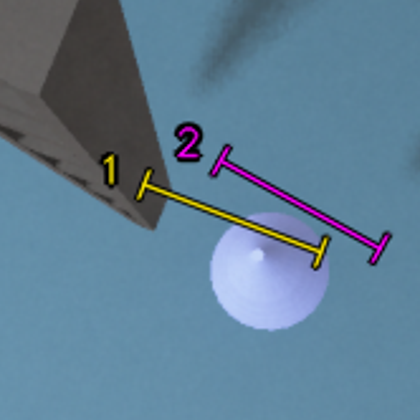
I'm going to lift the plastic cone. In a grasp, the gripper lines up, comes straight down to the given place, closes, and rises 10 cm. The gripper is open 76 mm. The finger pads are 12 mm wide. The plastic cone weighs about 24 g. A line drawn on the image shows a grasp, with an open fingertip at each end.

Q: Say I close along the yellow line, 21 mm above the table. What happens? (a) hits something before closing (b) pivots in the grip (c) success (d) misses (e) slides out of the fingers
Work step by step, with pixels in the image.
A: Open fingertips: (144, 184) and (320, 252)
Way in: clear.
The fingers overlap it by 9 mm from their tips.
They meet a corner or a slope.
That's too steep for friction to hold.
Answer: e
